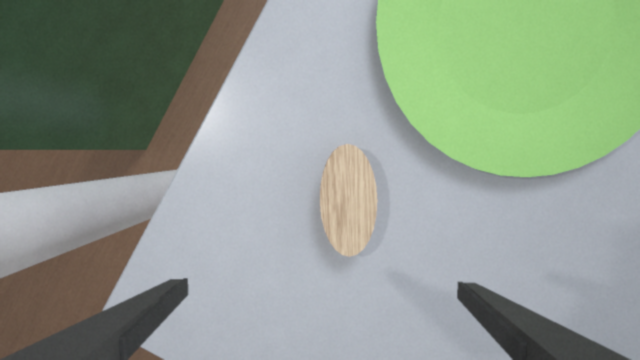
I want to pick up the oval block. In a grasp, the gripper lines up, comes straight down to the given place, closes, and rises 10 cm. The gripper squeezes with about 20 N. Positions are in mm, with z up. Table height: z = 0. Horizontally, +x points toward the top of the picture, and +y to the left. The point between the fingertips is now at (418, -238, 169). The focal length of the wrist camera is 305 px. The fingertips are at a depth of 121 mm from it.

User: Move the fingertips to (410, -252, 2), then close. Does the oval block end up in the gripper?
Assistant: Yes
